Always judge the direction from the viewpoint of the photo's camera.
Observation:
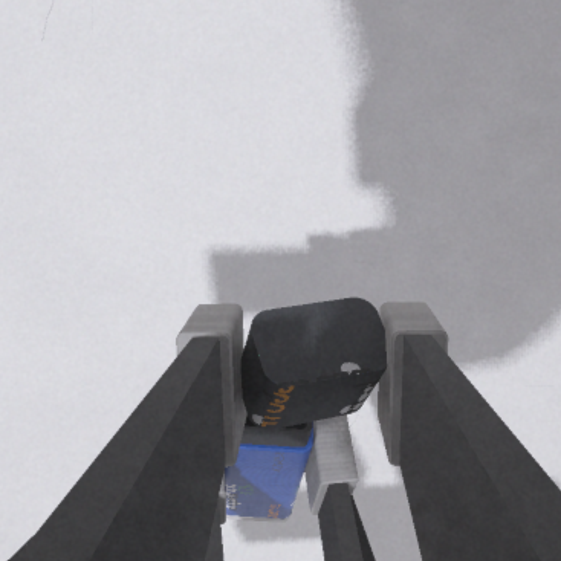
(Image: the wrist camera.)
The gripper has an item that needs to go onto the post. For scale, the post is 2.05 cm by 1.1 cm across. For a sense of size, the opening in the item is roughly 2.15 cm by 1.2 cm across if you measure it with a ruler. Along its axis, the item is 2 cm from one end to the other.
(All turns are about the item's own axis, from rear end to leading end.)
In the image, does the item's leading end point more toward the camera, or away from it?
away

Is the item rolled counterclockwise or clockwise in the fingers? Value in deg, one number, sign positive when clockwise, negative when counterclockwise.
-17.2
